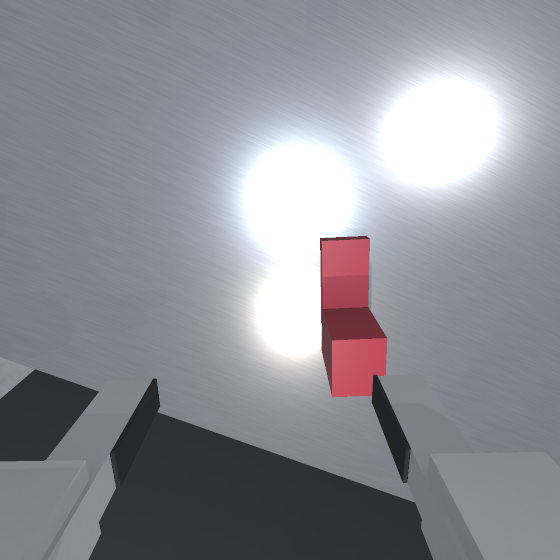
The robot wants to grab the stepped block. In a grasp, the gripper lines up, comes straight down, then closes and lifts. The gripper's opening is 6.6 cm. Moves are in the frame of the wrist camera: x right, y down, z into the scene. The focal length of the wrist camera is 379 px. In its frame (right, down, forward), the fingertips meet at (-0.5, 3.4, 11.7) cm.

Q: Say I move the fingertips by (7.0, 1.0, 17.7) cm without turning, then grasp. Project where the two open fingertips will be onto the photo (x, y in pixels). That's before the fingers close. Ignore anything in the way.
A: (321, 337) and (406, 335)

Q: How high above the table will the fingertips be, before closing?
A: 5.3 cm

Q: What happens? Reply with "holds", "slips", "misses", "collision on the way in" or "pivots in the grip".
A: holds

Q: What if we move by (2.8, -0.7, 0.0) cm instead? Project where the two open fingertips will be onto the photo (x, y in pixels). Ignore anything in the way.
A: (250, 368) and (464, 364)

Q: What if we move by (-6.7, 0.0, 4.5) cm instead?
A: (36, 360) and (190, 358)

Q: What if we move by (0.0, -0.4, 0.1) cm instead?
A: (159, 379) and (371, 376)

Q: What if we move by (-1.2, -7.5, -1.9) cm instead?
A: (88, 124) and (343, 119)

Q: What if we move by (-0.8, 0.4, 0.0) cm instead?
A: (131, 404) and (345, 400)

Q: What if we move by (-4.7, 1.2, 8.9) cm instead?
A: (123, 365) and (245, 363)

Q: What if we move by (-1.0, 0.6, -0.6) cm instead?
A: (117, 419) and (342, 415)
